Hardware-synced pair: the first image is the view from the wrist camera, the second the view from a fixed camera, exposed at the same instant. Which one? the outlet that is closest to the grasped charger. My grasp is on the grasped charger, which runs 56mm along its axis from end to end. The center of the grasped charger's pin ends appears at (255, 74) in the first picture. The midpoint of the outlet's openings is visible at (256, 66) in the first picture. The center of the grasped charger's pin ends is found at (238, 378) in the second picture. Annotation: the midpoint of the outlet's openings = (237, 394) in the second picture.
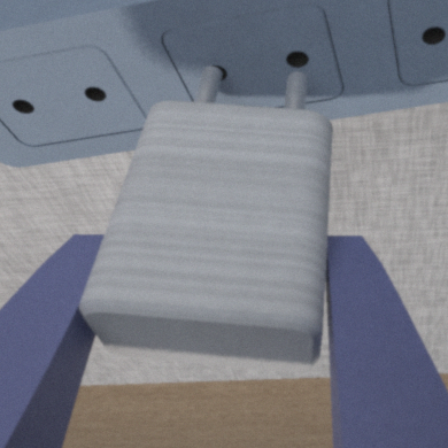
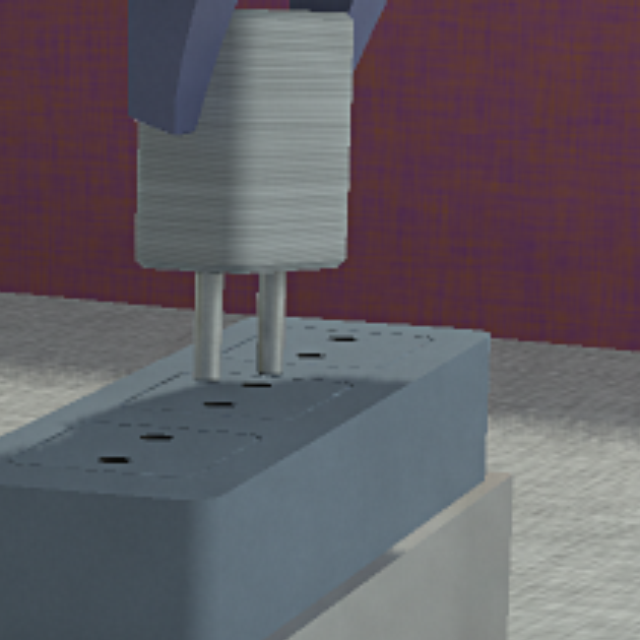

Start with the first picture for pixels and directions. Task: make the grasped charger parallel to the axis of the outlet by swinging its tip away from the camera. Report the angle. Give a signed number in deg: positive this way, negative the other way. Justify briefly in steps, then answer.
If it were straight, the grasped charger would be seen about 44° from end-on
It's seen about 47° from end-on
Its back end leans 47 - 44 = 3° away from the camera, so its tip points towards the camera
Answer: 3
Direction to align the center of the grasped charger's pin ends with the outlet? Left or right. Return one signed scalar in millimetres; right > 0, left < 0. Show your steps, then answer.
Tip at (255, 74), outlet at (256, 66)
Gap along the axis ≈ 2.6 mm
Pushed straight in, it lands at (255, 66)
Its miss has a component of 0.4 px left
Scale that way ≈ 4.46 px/mm
Offset = 0.4 / 4.46 = 0.1 mm
Answer: 0.1
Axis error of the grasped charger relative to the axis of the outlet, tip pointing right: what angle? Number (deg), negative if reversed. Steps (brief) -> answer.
Tip at (255, 74)
50 mm back along its center line: (211, 301)
If it were straight, that would be at (236, 297)
The difference has a component of 25.0 px left
At about 6.45 px/mm, that's 25.0 / 6.45 = 3.9 mm
Its back end leans asin(3.9 / 50) = 4° that way, so its tip points right
Answer: 4
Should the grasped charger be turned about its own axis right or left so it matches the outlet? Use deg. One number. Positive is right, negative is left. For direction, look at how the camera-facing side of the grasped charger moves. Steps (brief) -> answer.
Across its tip, its midline runs from (203, 71) to (307, 77)
Matched to the outlet, that would run from (206, 79) to (306, 69)
So it's rolled about 14° right
Answer: -14
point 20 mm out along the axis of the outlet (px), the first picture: (250, 135)
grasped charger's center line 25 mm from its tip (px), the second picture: (243, 216)
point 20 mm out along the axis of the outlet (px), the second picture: (240, 266)
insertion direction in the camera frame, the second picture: [-0.02, 0.96, 0.29]
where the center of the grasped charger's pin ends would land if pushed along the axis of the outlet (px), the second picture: (238, 394)
